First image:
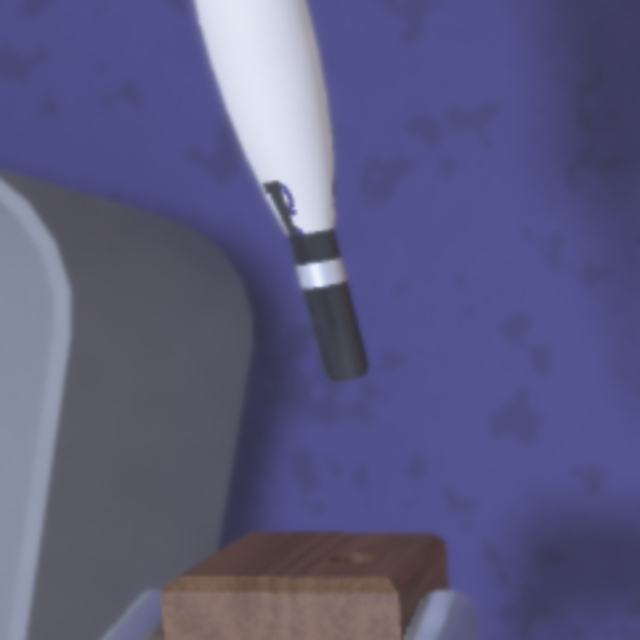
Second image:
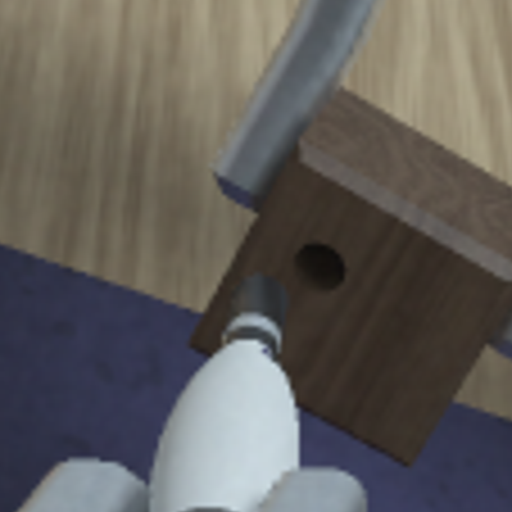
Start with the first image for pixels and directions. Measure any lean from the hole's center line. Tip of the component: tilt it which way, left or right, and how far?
11° to the left

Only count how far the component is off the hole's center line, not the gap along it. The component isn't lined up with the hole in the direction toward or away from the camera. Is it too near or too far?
Too near

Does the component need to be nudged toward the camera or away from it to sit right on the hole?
Away from it

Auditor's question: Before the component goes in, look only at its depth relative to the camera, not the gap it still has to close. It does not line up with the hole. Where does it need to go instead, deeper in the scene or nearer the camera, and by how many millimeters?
Deeper in the scene, 5.3 mm

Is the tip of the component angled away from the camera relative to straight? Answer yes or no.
yes

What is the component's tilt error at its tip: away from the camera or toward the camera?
The tip is off by 3° away from the camera.

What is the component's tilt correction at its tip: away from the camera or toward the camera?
The tip needs 3° toward the camera.

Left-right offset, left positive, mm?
-0.8 mm

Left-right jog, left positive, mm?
0.8 mm

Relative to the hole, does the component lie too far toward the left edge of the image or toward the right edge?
It lies too far toward the right edge.
